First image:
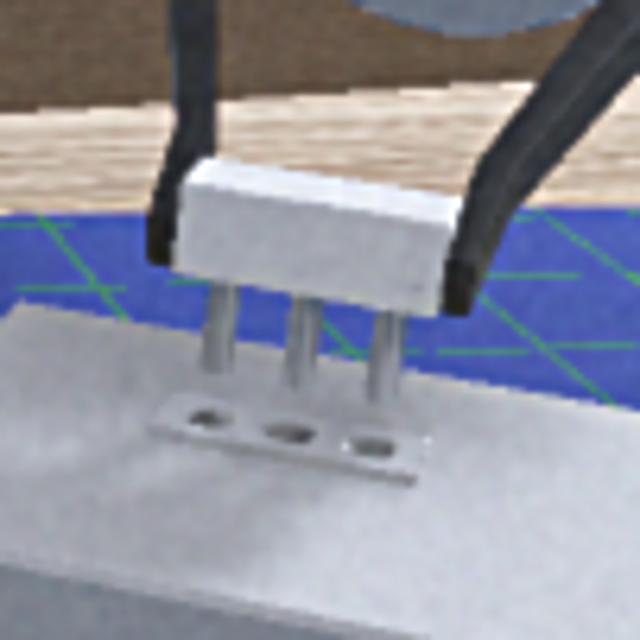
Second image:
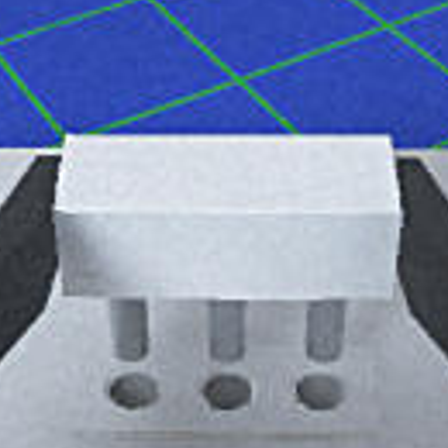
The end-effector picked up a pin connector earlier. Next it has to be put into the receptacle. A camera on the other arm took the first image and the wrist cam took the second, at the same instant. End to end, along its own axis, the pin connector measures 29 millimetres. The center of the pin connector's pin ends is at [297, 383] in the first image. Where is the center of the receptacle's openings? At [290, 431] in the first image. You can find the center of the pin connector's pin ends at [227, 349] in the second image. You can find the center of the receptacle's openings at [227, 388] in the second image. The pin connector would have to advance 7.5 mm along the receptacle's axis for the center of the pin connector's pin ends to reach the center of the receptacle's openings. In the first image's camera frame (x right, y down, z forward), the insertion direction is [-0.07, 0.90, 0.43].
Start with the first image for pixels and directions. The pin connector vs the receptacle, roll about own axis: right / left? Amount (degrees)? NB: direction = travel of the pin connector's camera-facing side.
0 degrees

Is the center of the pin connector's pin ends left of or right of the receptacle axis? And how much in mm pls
0 mm

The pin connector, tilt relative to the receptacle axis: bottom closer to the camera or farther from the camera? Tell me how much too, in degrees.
0 degrees

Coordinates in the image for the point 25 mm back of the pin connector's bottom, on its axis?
[320, 216]

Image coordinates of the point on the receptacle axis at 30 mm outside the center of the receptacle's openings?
[317, 233]

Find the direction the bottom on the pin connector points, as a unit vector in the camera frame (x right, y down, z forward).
[-0.07, 0.90, 0.43]

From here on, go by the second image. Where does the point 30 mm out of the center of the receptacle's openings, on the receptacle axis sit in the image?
[228, 215]

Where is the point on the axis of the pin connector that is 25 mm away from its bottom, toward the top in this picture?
[227, 198]

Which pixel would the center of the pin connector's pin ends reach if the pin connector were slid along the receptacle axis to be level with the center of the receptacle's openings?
[226, 388]

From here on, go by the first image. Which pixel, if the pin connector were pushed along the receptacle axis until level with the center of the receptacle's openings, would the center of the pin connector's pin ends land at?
[290, 431]
